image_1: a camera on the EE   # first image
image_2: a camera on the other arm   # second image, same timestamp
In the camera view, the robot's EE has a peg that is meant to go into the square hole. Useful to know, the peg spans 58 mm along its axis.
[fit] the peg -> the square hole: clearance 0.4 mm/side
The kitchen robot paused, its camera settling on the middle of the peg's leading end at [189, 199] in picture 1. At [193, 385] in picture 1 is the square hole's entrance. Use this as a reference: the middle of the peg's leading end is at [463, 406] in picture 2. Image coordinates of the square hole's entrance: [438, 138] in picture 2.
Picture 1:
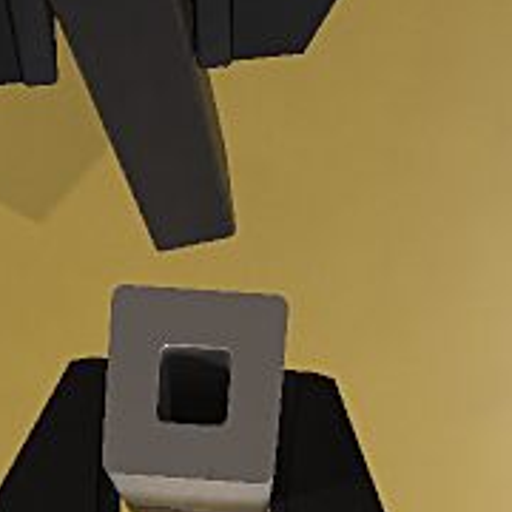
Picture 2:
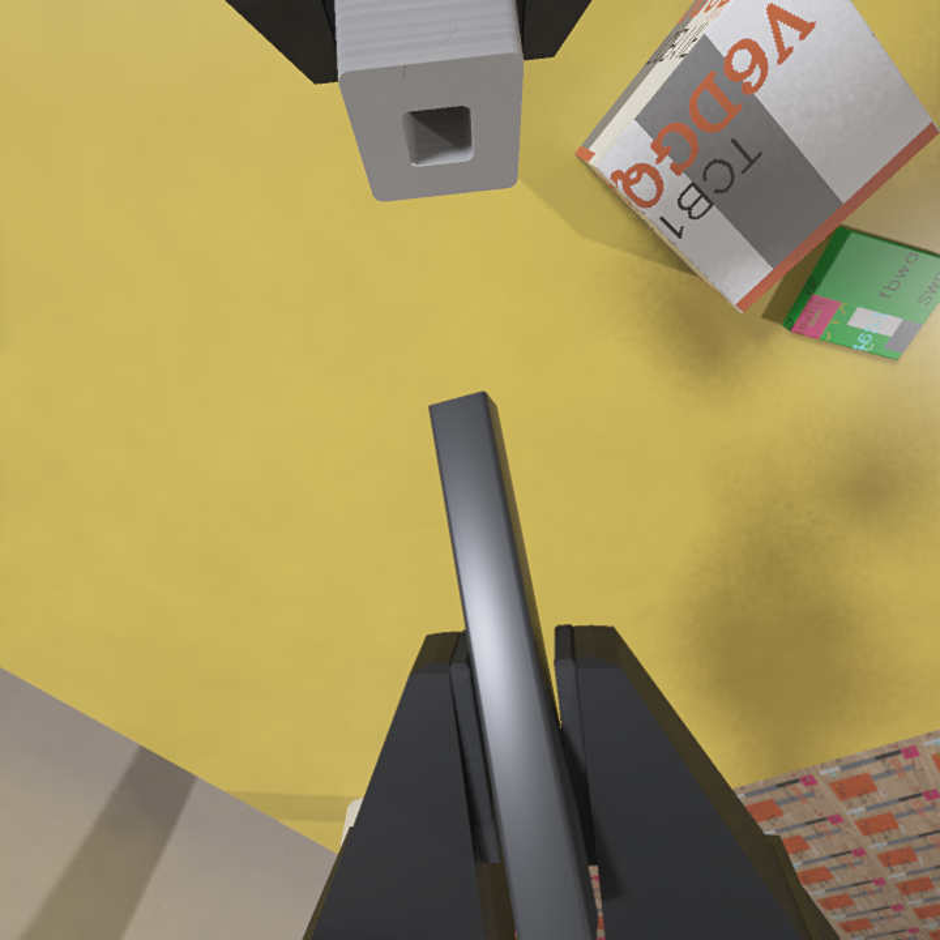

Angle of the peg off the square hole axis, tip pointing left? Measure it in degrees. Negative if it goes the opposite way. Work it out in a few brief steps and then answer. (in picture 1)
Tip at [189, 199]
30 mm back along its center line: [133, 19]
If it were straight, that would be at [172, 16]
The difference has a component of 39.6 px left
At about 15.28 px/mm, that's 39.6 / 15.28 = 2.6 mm
Its rear end leans asin(2.6 / 30) = 5° that way, so its tip points right
Final answer: -5
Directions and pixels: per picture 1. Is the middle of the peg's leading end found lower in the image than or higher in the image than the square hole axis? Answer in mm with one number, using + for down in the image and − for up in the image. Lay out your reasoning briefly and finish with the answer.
Tip at [189, 199], square hole at [193, 385]
Gap along the axis ≈ 33.0 mm
Pushed straight in, it lands at [200, 312]
Its miss has a component of 72.8 px up in the image
Scale that way ≈ 9.33 px/mm
Offset = 72.8 / 9.33 = 7.8 mm
Final answer: -7.8
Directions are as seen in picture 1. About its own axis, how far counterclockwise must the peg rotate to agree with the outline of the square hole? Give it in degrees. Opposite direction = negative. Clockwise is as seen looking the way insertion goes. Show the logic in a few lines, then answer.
Across its tip, its midline runs from [149, 208] to [231, 190]
Matched to the square hole, that would run from [148, 198] to [231, 200]
So it's rolled about 13° counterclockwise
Final answer: -13
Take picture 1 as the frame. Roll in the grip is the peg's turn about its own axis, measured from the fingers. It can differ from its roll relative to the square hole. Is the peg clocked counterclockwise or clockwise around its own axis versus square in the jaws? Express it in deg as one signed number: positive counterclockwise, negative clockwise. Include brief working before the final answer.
Across its tip, its midline runs from [149, 208] to [231, 190]
Square in the fingers, that would run from [148, 205] to [231, 193]
So it's rolled about 4° counterclockwise
Final answer: 4
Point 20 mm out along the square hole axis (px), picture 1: [187, 336]
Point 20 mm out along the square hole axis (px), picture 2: [451, 280]
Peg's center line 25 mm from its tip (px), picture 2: [500, 607]
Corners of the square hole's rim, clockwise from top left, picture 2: [400, 113], [470, 105], [473, 159], [410, 166]
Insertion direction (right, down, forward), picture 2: [-0.09, -0.97, 0.22]
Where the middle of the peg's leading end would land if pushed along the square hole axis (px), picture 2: [443, 183]
